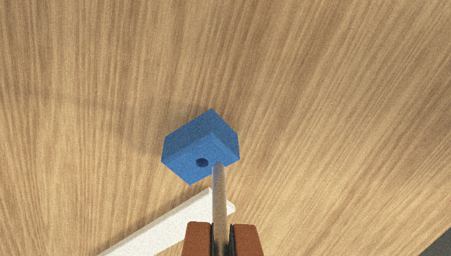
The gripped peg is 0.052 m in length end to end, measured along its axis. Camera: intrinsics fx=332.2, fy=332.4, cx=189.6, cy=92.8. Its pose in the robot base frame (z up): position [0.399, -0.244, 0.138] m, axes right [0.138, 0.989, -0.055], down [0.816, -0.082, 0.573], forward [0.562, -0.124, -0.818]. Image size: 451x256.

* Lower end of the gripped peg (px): [218, 162]
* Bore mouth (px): [201, 162]
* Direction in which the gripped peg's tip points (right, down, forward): [0.05, -0.56, 0.83]
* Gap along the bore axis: 6.0 mm
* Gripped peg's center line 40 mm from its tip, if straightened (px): [219, 241]
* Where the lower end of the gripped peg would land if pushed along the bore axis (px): [218, 153]

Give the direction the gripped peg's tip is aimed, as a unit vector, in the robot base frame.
[0.02, 0.00, -1.00]

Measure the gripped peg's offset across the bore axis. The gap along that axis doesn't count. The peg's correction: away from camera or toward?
Away from the camera.

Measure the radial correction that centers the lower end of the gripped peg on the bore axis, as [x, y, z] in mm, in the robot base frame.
[5.8, -8.7, 0.0]

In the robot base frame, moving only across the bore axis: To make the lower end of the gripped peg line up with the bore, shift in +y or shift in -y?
-y

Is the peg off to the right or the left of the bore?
It's off to the right.

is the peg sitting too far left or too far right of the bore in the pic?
too far right

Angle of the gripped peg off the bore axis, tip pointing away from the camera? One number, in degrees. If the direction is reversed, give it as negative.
1

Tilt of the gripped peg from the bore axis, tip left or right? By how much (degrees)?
0°

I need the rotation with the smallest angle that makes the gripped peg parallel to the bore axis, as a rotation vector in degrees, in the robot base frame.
[0, 1, 0]
